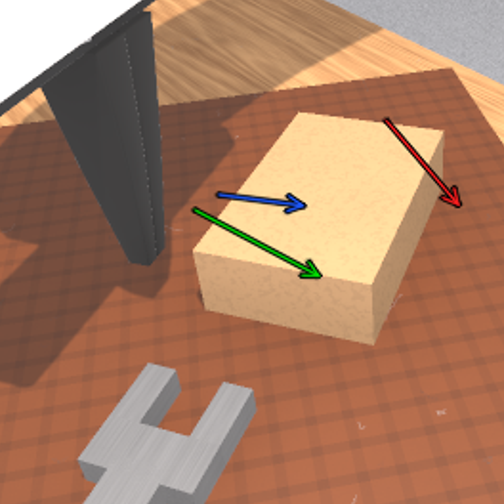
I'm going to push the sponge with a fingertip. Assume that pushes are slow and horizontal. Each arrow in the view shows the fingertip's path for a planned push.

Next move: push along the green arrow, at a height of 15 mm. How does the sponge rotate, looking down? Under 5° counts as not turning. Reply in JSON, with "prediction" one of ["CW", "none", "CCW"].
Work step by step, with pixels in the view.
The push goes from (194, 209) to (318, 275).
In the view, it goes mostly right.
The center of mass is at (332, 214).
The push's line passes below the center of mass.
Pushing right, below the center of mass, turns it counterclockwise.
Answer: {"prediction": "CCW"}
